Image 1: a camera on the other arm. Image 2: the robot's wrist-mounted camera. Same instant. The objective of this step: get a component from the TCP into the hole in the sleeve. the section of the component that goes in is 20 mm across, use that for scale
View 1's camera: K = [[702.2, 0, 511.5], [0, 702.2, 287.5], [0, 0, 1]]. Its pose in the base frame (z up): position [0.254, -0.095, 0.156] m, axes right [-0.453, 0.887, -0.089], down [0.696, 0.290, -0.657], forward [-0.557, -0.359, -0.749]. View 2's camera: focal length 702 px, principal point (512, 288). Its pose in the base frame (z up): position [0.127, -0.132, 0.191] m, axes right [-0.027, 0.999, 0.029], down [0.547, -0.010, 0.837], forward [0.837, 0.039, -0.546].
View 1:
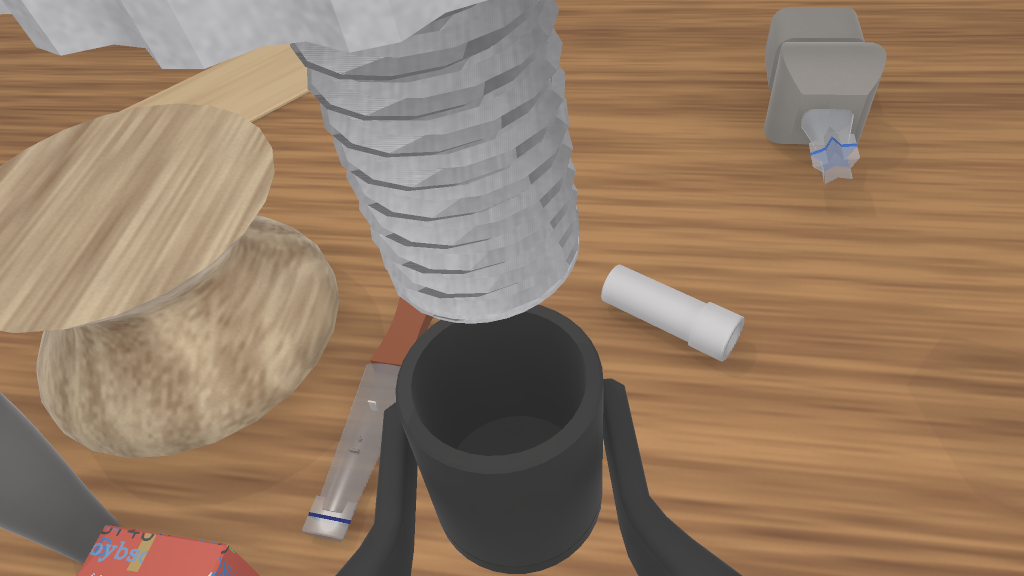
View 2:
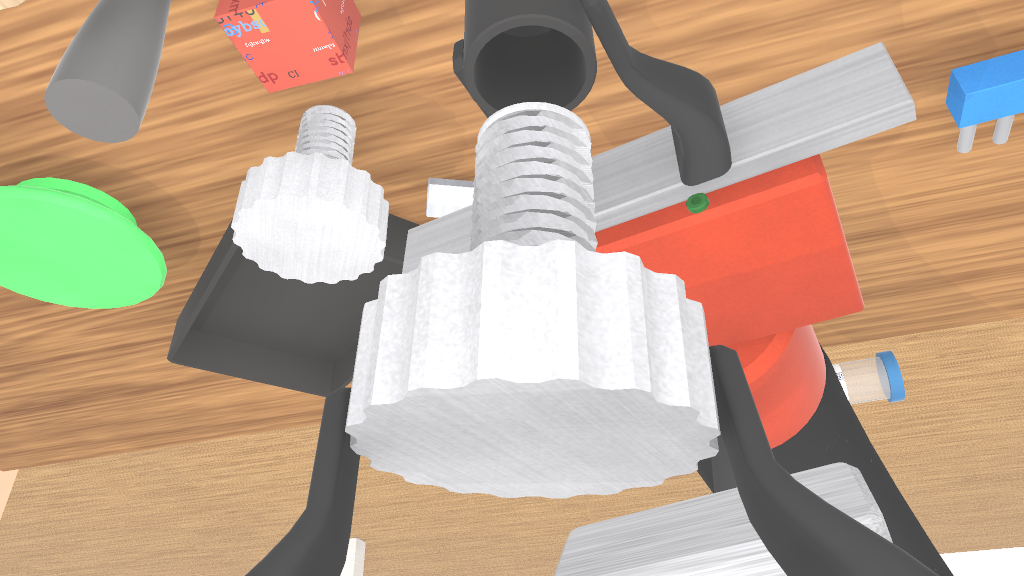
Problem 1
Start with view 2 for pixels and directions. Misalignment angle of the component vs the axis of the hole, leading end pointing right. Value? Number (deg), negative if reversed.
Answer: 3

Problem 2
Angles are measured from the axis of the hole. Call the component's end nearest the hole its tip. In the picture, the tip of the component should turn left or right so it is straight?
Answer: left

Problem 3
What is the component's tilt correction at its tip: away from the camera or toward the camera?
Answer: The tip needs 3° away from the camera.

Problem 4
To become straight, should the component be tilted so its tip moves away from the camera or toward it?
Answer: It should be tilted so its tip moves away from the camera.

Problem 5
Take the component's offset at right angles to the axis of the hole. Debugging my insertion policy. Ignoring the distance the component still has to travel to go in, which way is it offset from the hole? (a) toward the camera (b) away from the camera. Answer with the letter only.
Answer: a

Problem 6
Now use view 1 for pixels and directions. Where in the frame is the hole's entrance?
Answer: (498, 376)

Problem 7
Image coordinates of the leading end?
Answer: (485, 251)

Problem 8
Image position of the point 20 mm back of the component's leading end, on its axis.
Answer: (440, 81)

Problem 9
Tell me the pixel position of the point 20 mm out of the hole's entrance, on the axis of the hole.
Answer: (477, 260)

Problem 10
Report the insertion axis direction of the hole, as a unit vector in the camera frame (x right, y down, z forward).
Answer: [0.09, 0.67, 0.73]

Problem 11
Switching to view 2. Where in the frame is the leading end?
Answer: (533, 141)

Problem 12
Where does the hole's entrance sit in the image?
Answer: (530, 74)

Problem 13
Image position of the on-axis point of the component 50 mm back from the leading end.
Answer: (531, 422)

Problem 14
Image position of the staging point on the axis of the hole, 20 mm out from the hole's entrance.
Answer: (534, 150)

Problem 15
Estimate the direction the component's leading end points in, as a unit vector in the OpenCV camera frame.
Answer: [0.02, -0.86, 0.51]

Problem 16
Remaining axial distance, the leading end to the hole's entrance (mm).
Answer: 19.6 mm

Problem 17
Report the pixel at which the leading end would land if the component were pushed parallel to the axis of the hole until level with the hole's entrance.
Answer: (529, 66)

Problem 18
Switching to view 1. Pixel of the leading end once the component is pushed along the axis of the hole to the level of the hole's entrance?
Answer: (504, 365)

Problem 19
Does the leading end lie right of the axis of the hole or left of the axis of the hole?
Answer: right

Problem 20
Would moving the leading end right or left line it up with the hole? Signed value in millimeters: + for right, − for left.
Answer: -1.0

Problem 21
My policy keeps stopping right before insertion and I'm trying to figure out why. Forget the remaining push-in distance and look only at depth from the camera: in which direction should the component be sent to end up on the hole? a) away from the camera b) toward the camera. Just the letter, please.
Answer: b

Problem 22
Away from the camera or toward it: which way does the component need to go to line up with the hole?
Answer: toward
